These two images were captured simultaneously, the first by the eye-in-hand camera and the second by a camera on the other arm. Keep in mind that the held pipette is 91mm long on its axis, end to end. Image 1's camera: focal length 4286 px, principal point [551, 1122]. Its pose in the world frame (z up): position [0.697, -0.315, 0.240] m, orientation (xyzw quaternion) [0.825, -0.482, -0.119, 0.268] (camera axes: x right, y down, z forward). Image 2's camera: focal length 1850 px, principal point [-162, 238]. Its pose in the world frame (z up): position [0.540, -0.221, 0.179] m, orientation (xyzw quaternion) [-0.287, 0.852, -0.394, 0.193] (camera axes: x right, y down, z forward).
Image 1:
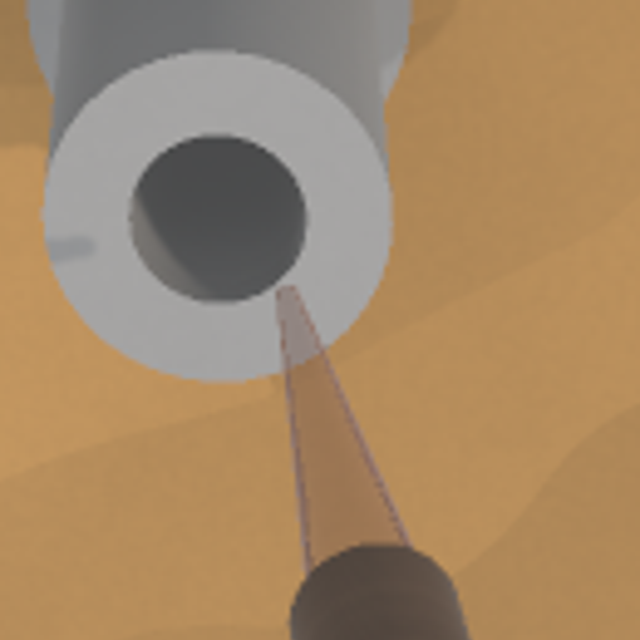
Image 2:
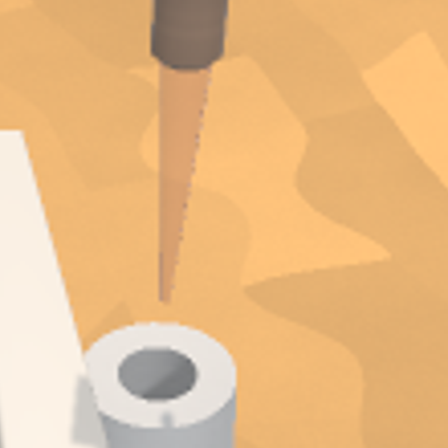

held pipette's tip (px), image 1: [287, 294]
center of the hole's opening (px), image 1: [218, 220]
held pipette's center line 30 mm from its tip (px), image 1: [371, 606]
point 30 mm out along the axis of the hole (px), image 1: [216, 479]
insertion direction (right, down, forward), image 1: [-0.06, -0.56, 0.83]
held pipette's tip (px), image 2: [164, 300]
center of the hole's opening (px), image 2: [157, 373]
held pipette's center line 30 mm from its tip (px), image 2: [185, 59]
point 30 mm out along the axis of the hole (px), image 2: [158, 158]
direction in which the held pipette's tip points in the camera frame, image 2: [0.02, 0.84, 0.54]
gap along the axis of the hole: 8.0 mm
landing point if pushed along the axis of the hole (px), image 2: [164, 354]
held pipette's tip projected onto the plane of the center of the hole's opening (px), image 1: [285, 231]
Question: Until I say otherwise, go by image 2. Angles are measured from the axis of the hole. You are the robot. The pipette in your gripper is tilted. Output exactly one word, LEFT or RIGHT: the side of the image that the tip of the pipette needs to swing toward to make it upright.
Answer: RIGHT
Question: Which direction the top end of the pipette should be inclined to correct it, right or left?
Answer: It should be inclined to the left.
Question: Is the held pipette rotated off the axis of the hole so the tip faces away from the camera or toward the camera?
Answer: toward
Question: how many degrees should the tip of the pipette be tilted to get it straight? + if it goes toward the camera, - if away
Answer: -6.1°
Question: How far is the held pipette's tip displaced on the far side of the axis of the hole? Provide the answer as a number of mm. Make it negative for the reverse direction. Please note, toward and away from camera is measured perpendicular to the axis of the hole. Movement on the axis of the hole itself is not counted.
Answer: 3.3
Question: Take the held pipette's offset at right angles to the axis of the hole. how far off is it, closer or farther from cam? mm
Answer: farther, 3.3 mm
